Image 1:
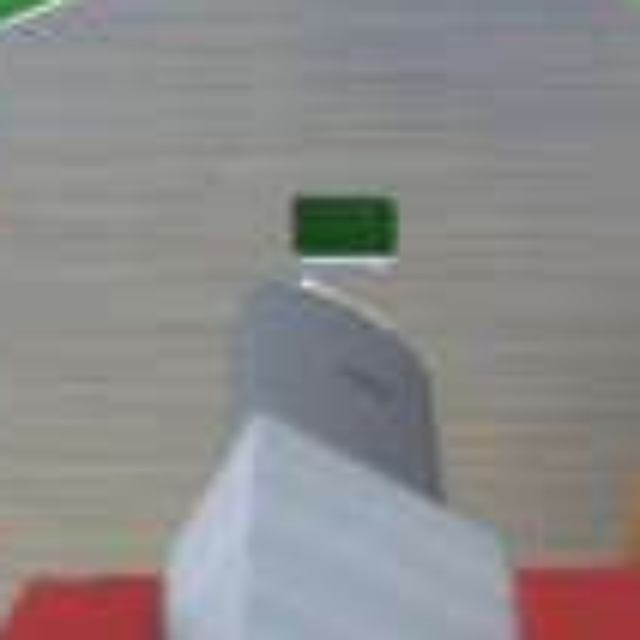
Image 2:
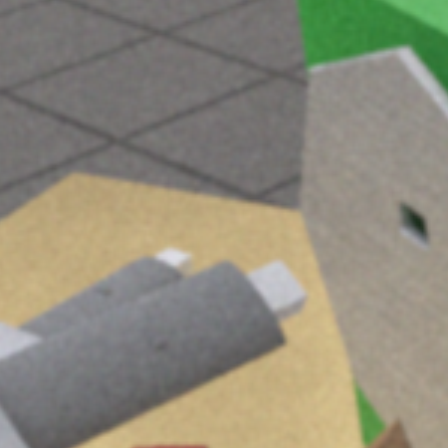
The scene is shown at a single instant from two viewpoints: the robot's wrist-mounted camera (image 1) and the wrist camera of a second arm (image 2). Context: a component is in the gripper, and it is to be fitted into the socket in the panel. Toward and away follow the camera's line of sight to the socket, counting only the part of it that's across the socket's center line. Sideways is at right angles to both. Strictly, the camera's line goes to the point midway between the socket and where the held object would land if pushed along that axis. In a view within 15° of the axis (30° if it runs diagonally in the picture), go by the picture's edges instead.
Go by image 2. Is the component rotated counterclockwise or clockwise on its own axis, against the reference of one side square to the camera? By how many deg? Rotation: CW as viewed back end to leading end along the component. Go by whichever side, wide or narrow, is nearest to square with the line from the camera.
Hard to tell from this view: somewhere between 9 degrees counterclockwise and 37 degrees counterclockwise. A closer look or another angle would help.
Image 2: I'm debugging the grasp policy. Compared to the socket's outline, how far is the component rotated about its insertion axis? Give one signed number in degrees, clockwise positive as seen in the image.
31°
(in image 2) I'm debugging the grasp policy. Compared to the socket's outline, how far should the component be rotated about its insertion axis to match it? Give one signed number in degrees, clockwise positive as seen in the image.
-31°
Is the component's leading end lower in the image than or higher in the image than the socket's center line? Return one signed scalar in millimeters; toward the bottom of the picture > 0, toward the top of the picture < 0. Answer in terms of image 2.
2.3
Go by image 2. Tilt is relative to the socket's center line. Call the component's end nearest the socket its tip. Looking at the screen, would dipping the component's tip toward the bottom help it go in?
Yes
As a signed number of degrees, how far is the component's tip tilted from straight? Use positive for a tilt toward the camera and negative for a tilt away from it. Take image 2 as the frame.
-5°
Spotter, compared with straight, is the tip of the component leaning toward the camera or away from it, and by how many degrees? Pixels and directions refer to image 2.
Away from the camera, 5°
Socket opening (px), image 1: (343, 228)
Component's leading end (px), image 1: (333, 322)
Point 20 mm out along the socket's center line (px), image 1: (311, 295)
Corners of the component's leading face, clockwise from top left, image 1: (305, 275), (389, 322), (361, 367), (277, 321)
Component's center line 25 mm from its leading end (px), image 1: (335, 437)
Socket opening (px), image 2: (412, 224)
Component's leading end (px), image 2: (291, 285)
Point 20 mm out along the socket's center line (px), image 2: (288, 268)
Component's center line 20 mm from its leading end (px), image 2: (163, 344)
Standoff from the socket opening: 20.6 mm
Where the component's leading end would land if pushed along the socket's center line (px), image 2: (419, 239)
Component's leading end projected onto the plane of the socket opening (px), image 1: (364, 250)
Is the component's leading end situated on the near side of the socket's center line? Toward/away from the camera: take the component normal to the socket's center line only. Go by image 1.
No
